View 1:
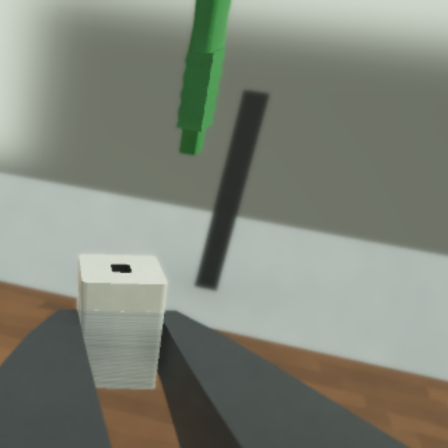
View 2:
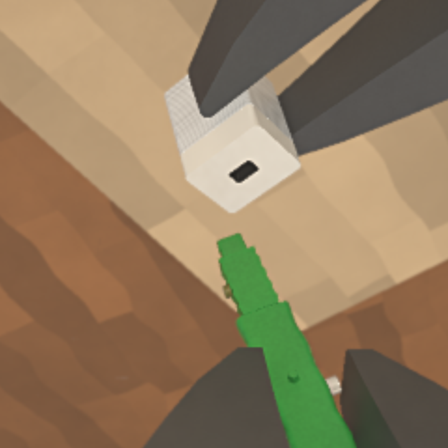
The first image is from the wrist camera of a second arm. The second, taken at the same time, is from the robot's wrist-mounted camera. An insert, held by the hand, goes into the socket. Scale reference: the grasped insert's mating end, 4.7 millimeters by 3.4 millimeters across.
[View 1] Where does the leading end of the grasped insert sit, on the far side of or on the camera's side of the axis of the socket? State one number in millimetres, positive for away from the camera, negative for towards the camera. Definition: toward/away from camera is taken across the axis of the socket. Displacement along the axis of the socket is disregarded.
3.7
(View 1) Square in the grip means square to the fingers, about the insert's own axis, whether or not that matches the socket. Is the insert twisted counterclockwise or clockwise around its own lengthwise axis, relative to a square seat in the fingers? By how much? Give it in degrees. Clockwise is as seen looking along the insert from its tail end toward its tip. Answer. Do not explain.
counterclockwise, 12 degrees
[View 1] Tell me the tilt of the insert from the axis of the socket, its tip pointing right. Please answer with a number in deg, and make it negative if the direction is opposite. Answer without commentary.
-1
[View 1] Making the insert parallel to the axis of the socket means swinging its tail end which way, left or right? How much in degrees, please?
left, 1 degree
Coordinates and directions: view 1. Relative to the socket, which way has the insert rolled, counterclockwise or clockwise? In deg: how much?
clockwise, 29 degrees
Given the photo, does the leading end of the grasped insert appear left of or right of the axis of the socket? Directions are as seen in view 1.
right
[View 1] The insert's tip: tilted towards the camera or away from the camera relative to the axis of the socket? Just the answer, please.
away
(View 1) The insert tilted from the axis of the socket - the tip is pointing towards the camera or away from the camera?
away
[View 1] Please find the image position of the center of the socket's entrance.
(121, 268)
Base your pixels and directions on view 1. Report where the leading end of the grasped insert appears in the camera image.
(190, 151)
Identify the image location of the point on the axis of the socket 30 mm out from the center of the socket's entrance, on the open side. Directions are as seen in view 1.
(134, 117)
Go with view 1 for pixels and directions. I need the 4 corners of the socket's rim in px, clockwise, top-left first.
(110, 263), (129, 264), (132, 272), (112, 272)
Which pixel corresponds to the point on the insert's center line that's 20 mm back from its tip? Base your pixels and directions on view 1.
(208, 38)
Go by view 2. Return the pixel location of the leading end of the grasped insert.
(229, 242)
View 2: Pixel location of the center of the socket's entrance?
(243, 171)
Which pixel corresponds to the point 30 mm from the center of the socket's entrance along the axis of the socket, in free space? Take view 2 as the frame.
(279, 288)
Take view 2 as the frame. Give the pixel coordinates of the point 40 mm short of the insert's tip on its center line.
(308, 416)
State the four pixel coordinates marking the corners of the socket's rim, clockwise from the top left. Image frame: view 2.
(227, 174), (248, 159), (259, 169), (239, 183)
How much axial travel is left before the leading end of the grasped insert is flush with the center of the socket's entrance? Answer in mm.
23.7 mm
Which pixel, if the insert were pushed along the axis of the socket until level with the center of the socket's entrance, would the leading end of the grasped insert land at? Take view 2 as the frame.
(202, 148)
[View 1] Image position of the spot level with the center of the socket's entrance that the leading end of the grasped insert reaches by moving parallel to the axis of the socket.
(175, 266)
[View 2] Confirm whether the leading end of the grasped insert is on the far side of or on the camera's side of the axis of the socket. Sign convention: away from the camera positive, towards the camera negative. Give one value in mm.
-10.0
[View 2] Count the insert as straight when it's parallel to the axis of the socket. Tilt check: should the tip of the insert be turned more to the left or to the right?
right
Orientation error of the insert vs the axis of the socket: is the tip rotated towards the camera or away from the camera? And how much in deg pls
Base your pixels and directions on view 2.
away, 3 degrees
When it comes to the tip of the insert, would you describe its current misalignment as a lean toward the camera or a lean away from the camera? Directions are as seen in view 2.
Away
